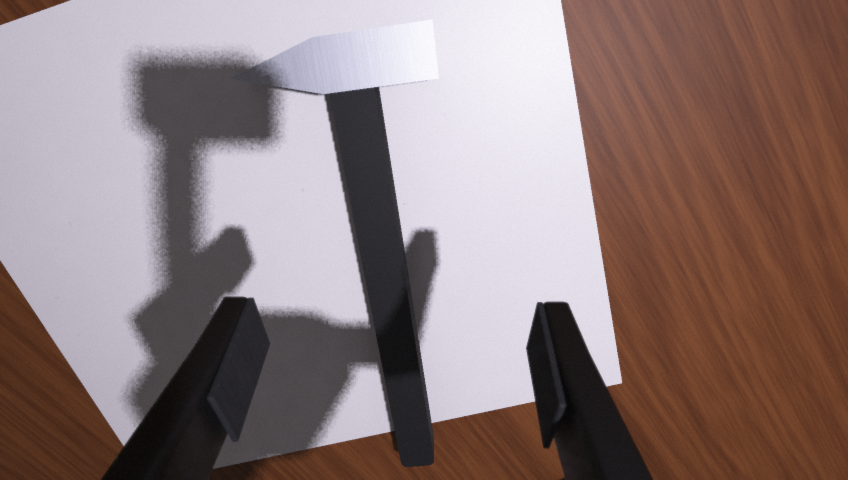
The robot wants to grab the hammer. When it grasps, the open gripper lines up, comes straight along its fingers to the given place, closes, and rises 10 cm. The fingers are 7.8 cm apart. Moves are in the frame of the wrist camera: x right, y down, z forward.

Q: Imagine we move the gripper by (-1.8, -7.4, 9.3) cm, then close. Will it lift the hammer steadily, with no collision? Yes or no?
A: Yes
